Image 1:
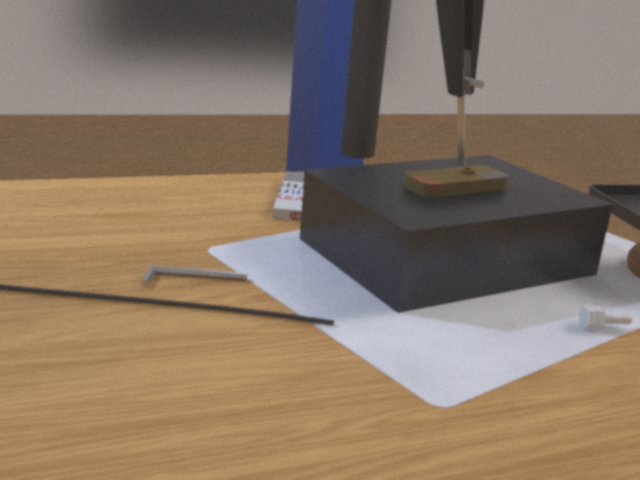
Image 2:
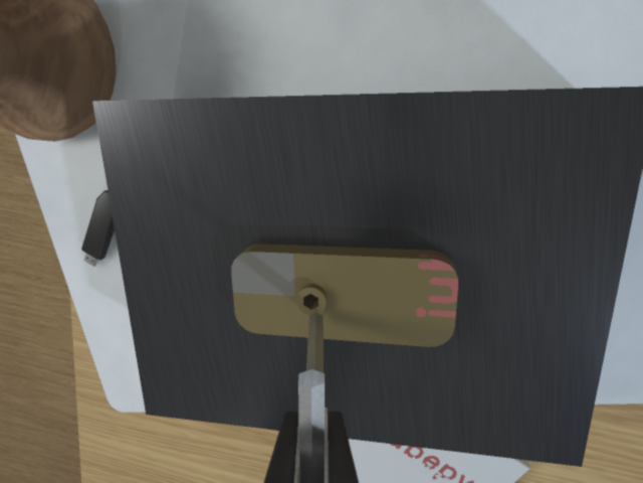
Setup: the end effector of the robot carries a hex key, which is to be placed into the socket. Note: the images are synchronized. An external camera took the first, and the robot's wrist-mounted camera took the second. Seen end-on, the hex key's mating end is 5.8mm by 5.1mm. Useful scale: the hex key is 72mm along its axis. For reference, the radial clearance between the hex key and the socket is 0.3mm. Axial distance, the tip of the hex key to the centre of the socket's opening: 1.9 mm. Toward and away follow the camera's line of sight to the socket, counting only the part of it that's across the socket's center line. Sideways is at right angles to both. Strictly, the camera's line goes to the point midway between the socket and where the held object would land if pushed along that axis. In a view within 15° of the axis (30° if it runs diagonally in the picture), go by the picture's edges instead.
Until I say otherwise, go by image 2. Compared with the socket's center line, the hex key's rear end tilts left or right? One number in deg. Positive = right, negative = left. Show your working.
Tip at (316, 318)
50 mm back along its center line: (314, 413)
If it were straight, that would be at (279, 409)
The difference has a component of 33.5 px right
At about 3.91 px/mm, that's 33.5 / 3.91 = 8.6 mm
Its rear end leans asin(8.6 / 50) = 10° that way, so its tip points left
Answer: 10

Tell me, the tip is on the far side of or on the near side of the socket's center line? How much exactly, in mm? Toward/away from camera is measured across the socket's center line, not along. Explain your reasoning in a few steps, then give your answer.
Image 2: tip at (316, 318), socket at (311, 301)
Image 1: tip at (461, 164), socket at (468, 168)
Let g be the gap along the axis, d the offset away from image 2's camera, and s the offset to the right in image 2
s ≈ 4.3 mm
In image 2 it looks 4.8 mm out along the axis: 0.47 g + 0.88 d - 0.03 s = 4.8
In image 1 it looks 2.6 mm out along the axis: 0.97 g + 0.24 d - 0.08 s = 2.6
Solving: g = 1.9 mm, d = 4.6 mm
Answer: 4.6 mm to the far side

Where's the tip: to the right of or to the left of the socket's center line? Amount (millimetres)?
4.3 mm right
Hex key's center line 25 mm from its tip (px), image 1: (461, 134)
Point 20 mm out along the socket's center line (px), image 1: (471, 144)
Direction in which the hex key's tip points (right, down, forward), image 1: [0.09, 0.90, 0.44]
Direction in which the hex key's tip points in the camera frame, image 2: [0.00, -0.31, 0.95]
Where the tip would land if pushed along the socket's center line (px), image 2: (317, 316)
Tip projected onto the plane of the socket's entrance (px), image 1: (461, 167)

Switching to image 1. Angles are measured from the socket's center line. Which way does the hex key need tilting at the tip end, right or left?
Left

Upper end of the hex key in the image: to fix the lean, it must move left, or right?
right
